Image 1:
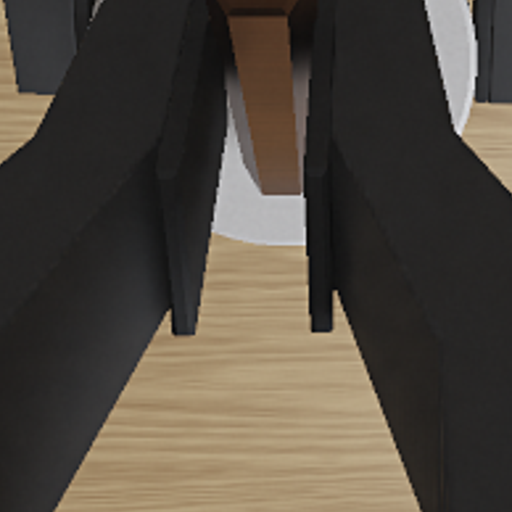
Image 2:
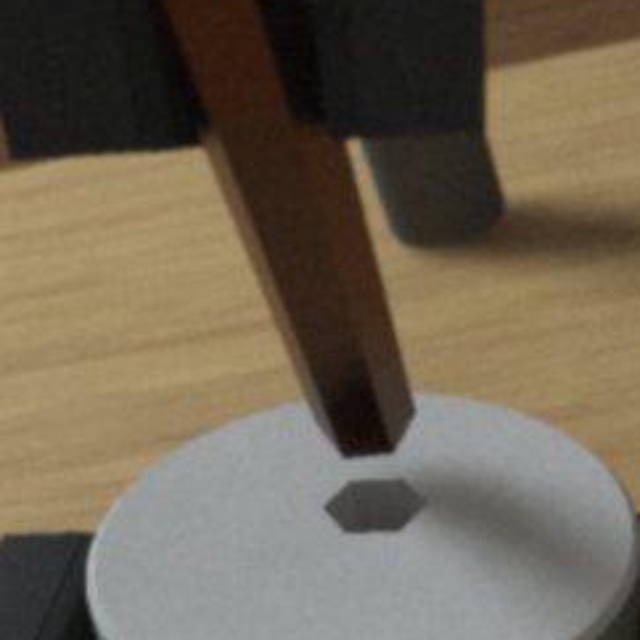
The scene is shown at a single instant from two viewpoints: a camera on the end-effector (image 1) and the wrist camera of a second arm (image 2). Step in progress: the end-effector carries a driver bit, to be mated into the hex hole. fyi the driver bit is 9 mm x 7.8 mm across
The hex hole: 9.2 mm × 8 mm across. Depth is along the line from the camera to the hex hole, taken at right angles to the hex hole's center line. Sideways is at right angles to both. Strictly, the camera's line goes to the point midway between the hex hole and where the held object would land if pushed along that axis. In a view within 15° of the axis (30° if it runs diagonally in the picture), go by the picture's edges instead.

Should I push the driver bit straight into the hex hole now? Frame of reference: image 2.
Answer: No. Swing the driver bit's back end 6° right and 30° away from the camera, pivoting on its tip. Turn it 2° clockwise, as seen from its back end. Move the driver bit 7.9 mm towards the camera. Then guide it straight in.
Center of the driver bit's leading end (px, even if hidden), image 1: (281, 164)
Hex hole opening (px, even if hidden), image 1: (279, 91)
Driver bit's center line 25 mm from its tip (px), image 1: (274, 103)
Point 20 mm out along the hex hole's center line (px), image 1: (259, 135)
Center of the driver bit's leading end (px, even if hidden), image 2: (367, 420)
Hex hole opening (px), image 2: (375, 505)
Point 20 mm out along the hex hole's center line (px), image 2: (353, 292)
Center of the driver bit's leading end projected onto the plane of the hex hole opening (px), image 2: (370, 455)
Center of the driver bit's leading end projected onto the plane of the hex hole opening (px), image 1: (285, 155)
